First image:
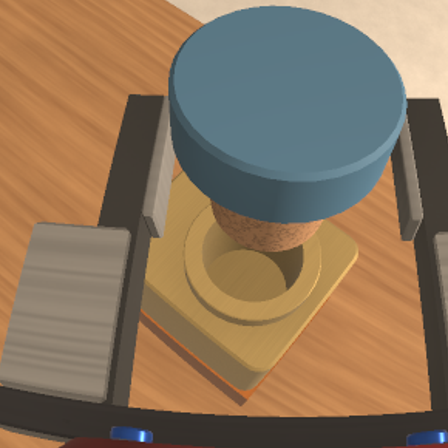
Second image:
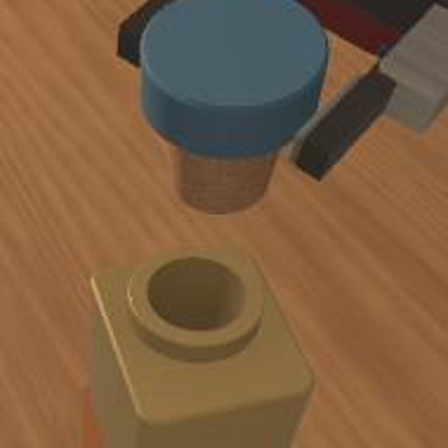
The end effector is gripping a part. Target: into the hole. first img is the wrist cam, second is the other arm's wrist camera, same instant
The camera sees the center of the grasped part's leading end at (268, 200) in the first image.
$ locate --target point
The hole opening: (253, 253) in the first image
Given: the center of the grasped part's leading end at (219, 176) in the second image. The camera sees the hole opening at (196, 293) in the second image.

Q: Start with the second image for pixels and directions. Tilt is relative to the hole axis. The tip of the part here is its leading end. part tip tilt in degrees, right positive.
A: 2
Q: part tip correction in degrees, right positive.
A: -2
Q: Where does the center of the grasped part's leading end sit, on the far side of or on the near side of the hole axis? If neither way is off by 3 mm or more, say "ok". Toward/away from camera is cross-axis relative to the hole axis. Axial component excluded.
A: ok
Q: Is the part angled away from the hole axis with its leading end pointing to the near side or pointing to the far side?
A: far side
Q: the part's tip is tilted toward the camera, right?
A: no
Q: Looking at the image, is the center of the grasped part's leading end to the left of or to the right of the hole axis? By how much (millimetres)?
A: 1 mm right
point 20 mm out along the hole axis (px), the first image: (259, 229)
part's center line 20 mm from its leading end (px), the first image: (277, 150)
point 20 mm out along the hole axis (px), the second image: (204, 246)
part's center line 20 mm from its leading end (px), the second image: (226, 118)
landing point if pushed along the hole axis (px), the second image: (200, 288)
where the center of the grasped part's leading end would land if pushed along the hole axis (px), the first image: (253, 260)
